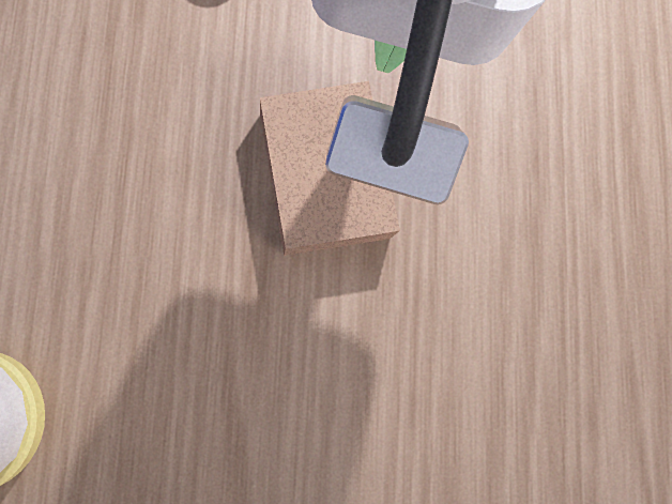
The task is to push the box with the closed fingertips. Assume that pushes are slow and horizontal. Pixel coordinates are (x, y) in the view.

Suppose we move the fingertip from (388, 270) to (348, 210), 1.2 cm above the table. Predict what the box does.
It slides along with almost no turn.
